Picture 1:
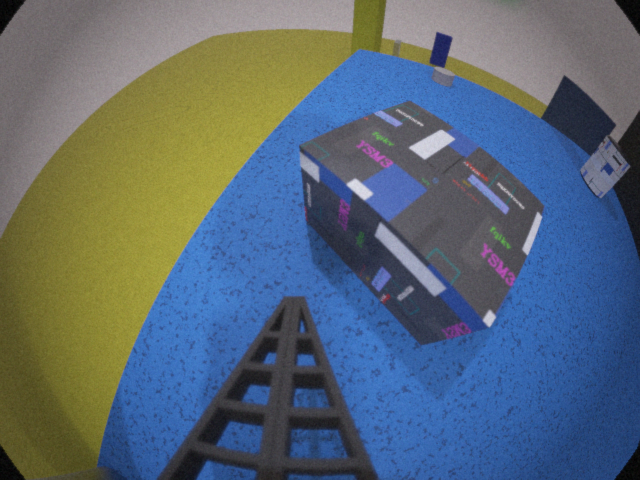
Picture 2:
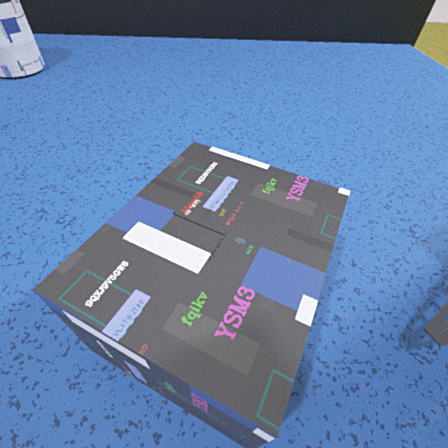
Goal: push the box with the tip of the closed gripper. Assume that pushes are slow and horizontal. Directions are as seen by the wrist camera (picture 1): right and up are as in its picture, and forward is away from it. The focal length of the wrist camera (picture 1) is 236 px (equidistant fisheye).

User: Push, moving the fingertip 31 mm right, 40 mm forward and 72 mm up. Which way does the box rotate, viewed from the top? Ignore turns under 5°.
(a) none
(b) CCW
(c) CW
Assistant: c

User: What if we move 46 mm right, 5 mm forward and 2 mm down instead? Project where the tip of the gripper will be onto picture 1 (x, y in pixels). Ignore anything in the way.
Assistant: (403, 302)

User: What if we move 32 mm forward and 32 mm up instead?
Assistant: (301, 227)

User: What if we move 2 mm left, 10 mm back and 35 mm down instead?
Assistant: (290, 390)

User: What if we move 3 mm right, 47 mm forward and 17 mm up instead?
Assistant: (308, 254)

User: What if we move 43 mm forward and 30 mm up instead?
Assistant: (302, 230)

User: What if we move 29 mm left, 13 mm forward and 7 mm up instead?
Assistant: (237, 278)
